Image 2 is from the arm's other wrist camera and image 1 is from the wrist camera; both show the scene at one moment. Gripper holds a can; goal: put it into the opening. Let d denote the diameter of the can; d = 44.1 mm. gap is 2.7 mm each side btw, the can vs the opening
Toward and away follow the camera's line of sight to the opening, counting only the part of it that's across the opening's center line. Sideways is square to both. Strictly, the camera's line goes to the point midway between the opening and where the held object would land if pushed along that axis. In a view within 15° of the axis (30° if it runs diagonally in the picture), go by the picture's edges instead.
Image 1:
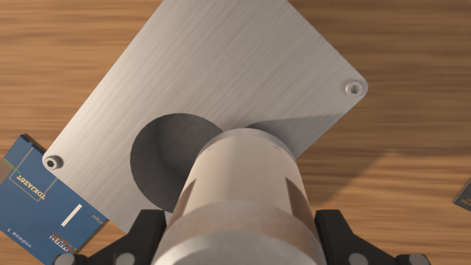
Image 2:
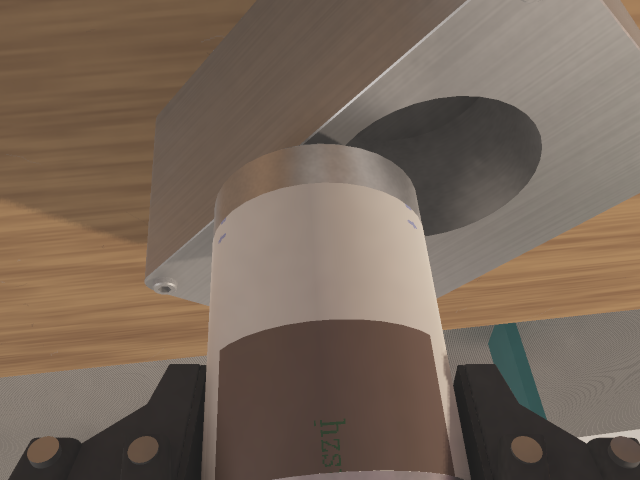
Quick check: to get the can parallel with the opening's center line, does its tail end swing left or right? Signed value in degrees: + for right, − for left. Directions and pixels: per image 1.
-2
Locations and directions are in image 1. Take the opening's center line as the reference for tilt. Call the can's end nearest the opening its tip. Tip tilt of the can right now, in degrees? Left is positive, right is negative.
+2°
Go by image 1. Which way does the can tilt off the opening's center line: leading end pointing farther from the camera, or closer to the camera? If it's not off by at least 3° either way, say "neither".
neither
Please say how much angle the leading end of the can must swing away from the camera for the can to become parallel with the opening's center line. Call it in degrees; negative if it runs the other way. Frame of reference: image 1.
-1
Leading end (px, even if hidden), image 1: [245, 176]
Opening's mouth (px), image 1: [183, 167]
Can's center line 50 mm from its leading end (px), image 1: [241, 250]
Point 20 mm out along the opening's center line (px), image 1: [171, 187]
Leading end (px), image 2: [315, 205]
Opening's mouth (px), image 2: [432, 177]
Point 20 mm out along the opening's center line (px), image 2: [453, 250]
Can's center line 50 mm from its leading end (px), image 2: [331, 435]
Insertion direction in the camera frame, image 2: [-0.11, -0.83, 0.55]
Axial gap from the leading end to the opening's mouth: 0.58 cm
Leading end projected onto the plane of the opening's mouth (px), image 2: [313, 185]
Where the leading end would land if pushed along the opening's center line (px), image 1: [246, 171]
